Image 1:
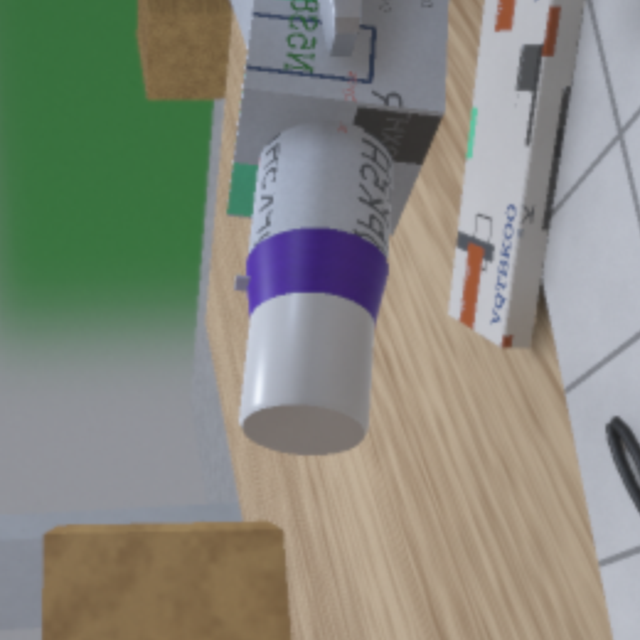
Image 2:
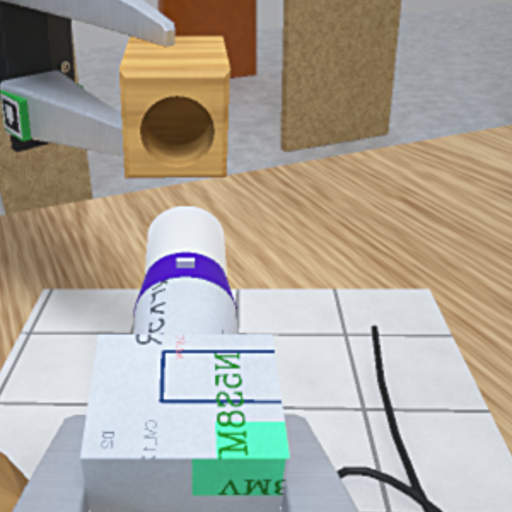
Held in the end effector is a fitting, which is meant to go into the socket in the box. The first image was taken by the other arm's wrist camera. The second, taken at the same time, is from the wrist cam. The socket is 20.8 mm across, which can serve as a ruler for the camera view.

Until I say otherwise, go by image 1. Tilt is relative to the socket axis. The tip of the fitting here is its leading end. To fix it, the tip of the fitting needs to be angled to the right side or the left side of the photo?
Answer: It needs to be angled to the right side.
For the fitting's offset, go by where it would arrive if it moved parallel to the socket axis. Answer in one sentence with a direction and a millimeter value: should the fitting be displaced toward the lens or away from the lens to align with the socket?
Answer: It should be displaced 4.7 mm toward the lens.
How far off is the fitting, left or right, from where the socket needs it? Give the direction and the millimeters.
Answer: 21.2 mm right
